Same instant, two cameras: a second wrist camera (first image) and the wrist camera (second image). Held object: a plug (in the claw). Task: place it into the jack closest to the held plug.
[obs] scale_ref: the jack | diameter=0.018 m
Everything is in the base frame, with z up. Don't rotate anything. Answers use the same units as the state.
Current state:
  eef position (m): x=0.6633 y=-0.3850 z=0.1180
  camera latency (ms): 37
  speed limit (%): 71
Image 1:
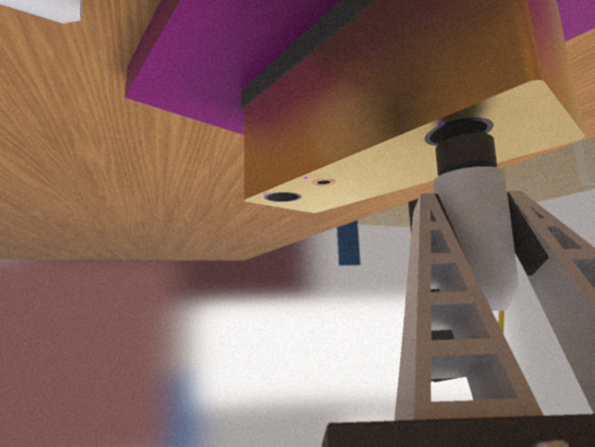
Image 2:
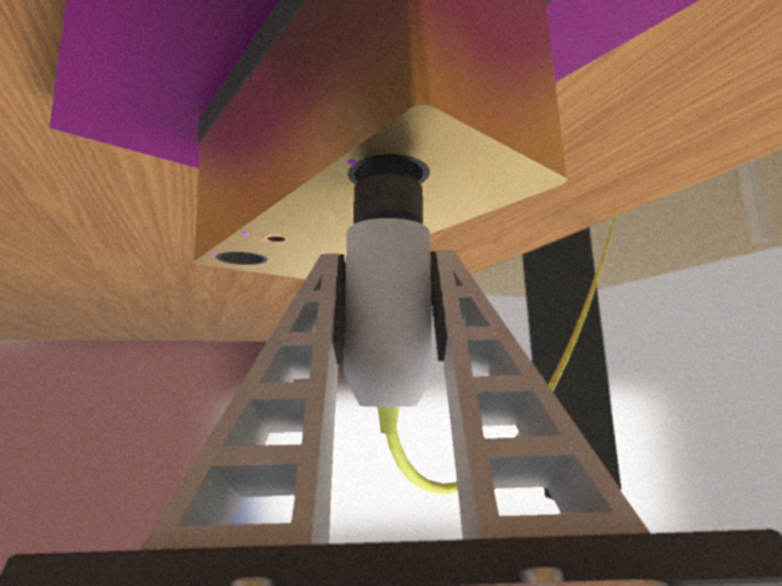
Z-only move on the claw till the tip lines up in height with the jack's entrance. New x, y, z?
x=0.6633 y=-0.3850 z=0.1148
